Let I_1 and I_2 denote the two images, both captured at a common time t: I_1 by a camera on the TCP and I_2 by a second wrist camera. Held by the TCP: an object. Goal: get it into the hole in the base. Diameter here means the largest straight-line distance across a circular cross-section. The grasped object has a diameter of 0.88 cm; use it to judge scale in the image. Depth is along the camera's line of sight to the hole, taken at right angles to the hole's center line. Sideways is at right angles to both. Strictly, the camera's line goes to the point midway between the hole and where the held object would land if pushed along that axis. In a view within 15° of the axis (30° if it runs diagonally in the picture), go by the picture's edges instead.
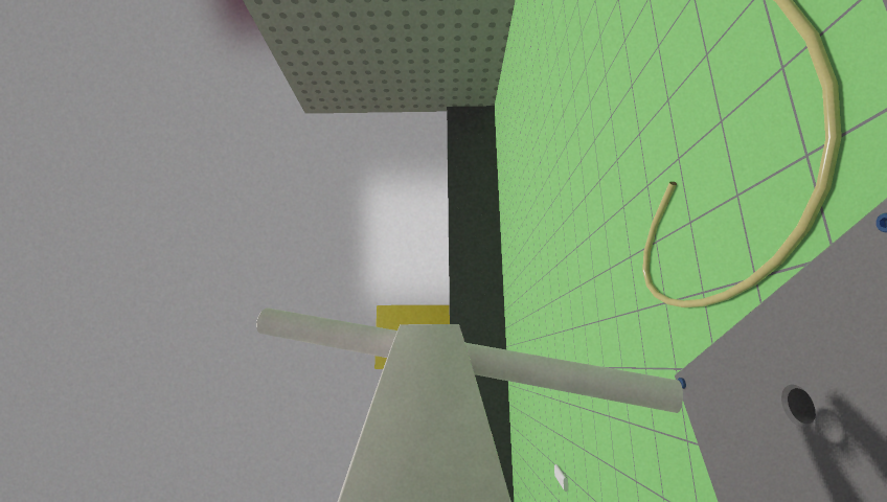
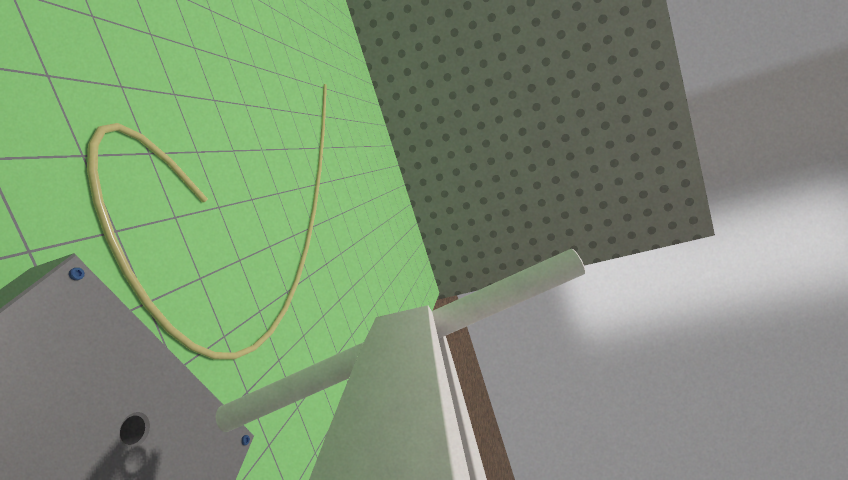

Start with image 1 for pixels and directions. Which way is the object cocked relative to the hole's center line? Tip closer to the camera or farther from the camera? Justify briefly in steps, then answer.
If it were straight, the object would be seen about 63° from end-on
It's seen about 71° from end-on
Its rear end leans 71 - 63 = 8° farther from the camera, so its tip points closer to the camera
Answer: Closer
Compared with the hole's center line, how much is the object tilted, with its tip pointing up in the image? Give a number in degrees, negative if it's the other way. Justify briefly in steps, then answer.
Tip at (676, 396)
50 mm back along its center line: (496, 363)
If it were straight, that would be at (496, 396)
The difference has a component of 34.5 px up in the image
At about 3.62 px/mm, that's 34.5 / 3.62 = 9.5 mm
Its rear end leans asin(9.5 / 50) = 11° that way, so its tip points down in the image
Answer: -11
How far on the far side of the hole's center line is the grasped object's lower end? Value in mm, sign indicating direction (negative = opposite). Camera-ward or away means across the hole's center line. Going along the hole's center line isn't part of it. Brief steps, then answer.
Image 1: tip at (676, 396), hole at (797, 405)
Image 2: tip at (224, 418), hole at (135, 429)
Let g be the gap along the axis, d the offset away from image 1's camera, and s the offset downward in image 1
s ≈ -2.5 mm
In image 1 it looks 25.6 mm out along the axis: 0.79 g + 0.61 d + 0.01 s = 25.6
In image 2 it looks 25.3 mm out along the axis: 0.63 g - 0.43 d - 0.65 s = 25.3
Solving: g = 35.2 mm, d = -3.5 mm
Answer: -3.5
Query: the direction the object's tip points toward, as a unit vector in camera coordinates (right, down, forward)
[0.97, 0.13, -0.20]
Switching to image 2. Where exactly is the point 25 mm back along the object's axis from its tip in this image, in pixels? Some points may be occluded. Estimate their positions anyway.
(288, 390)
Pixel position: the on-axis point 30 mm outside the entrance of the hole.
(202, 417)
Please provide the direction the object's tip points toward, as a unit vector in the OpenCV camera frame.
[-0.90, 0.42, 0.09]
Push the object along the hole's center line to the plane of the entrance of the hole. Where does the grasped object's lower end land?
(145, 432)
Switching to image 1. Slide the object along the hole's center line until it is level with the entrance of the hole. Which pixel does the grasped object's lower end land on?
(805, 396)
